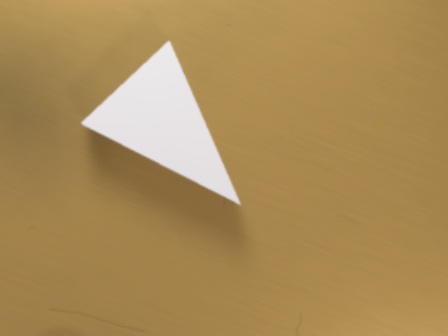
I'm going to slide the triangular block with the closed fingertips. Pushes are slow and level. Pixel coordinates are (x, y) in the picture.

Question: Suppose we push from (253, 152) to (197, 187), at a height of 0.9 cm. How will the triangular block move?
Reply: It slides, and turns clockwise by about 30° (seen from above).
